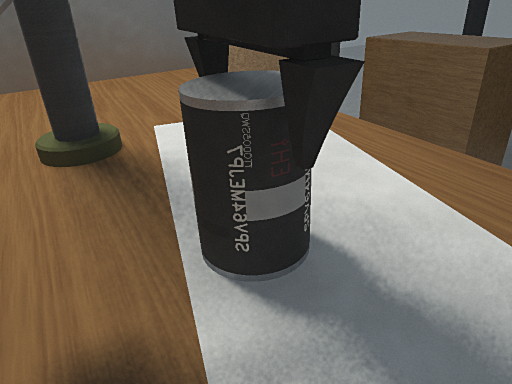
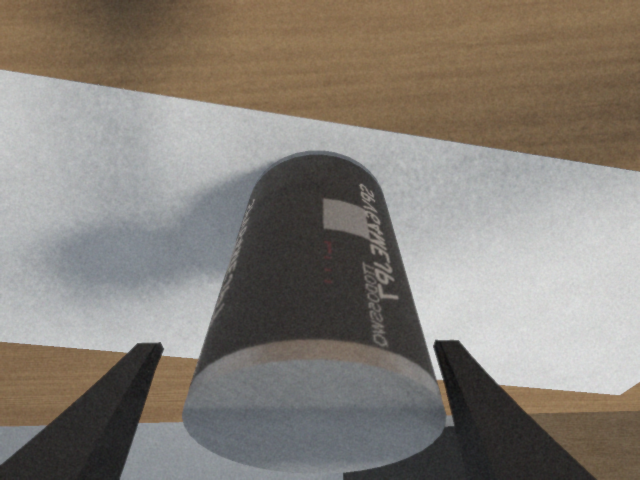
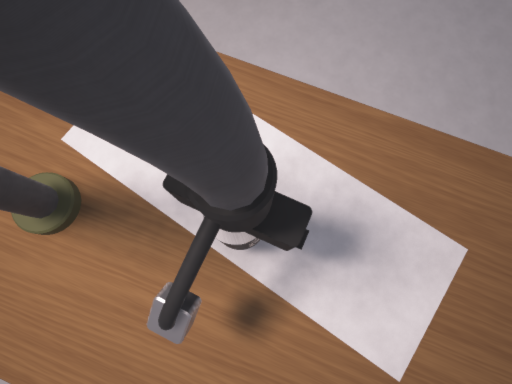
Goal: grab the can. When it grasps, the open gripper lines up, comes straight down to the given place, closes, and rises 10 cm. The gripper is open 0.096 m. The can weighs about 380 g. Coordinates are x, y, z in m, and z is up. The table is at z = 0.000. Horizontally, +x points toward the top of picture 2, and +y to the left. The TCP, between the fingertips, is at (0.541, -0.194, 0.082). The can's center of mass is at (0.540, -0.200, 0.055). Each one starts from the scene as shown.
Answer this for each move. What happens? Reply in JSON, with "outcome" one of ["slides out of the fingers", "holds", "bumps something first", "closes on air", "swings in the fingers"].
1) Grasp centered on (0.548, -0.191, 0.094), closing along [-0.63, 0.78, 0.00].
{"outcome": "holds"}
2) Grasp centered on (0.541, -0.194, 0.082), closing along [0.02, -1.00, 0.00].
{"outcome": "holds"}
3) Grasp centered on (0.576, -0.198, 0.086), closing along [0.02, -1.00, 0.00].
{"outcome": "slides out of the fingers"}
